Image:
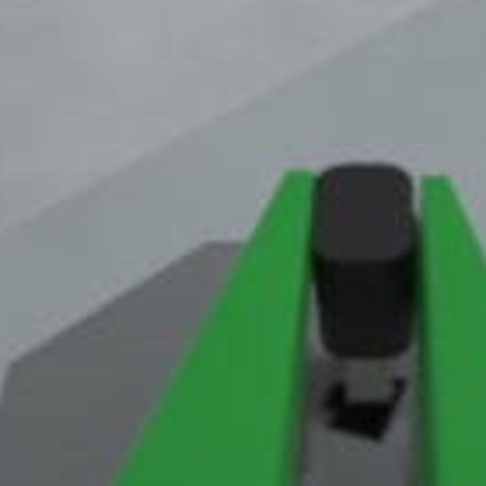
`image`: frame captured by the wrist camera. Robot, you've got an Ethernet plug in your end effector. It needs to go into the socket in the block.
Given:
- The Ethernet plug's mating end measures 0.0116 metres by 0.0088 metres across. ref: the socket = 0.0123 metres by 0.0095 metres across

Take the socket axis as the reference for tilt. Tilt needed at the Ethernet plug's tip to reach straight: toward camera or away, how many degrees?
Toward, 11°
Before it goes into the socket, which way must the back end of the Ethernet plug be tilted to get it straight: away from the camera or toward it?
The back end must be tilted 11° away from the camera.
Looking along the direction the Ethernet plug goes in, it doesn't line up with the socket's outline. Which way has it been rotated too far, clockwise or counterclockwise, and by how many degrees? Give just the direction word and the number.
counterclockwise 17
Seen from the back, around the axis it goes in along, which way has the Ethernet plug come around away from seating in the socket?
Counterclockwise
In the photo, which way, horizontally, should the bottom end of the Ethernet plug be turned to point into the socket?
Left
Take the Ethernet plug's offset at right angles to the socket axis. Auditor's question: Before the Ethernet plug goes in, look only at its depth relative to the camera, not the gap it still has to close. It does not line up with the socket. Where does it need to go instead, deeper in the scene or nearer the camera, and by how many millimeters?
Nearer the camera, 5.9 mm
